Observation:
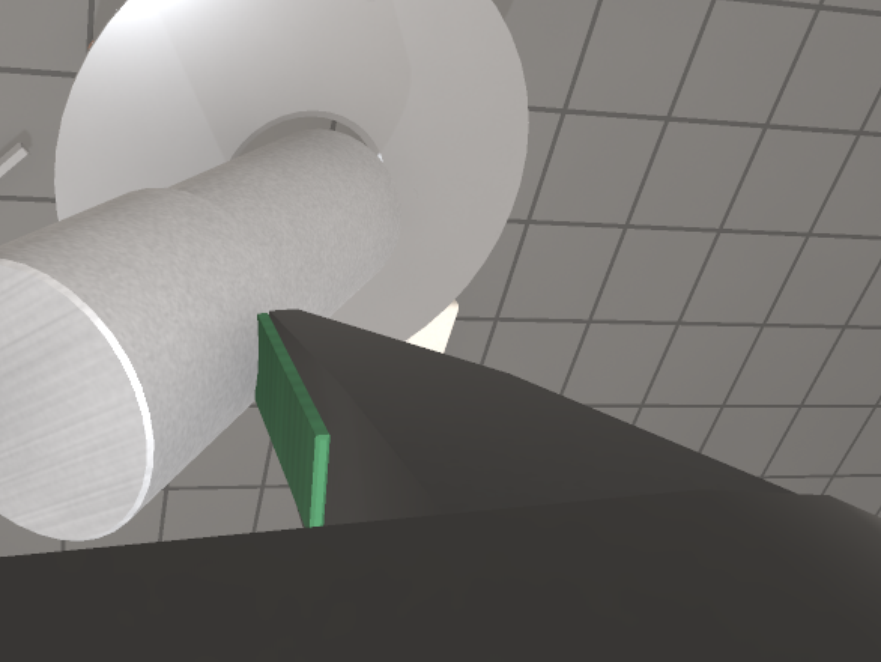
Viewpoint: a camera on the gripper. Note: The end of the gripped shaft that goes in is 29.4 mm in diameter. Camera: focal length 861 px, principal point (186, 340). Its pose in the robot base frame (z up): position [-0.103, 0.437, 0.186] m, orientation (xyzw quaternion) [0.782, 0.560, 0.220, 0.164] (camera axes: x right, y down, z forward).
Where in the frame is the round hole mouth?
(302, 196)
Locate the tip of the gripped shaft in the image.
(324, 210)
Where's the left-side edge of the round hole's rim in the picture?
(224, 201)
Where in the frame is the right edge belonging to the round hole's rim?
(378, 192)
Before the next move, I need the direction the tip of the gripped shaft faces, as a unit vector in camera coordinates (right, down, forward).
[0.50, -0.36, 0.78]
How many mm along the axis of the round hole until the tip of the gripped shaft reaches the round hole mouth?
8.3 mm
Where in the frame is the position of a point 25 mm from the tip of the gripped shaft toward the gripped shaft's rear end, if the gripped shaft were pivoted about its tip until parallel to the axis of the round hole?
(372, 270)
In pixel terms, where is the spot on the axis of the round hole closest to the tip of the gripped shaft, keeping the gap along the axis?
(315, 213)
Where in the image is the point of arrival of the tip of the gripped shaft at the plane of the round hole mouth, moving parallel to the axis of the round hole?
(311, 193)
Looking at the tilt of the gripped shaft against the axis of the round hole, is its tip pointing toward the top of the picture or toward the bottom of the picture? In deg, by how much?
5 degrees down
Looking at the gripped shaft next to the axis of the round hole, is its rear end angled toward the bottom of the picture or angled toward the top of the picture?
up
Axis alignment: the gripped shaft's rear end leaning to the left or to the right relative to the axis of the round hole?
left
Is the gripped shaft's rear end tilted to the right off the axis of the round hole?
no
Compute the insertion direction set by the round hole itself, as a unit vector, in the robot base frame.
[0.00, 0.00, -1.00]
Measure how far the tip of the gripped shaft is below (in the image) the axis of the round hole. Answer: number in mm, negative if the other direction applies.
-0.5
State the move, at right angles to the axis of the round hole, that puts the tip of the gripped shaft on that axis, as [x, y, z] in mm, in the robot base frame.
[0.1, -1.7, 0.0]
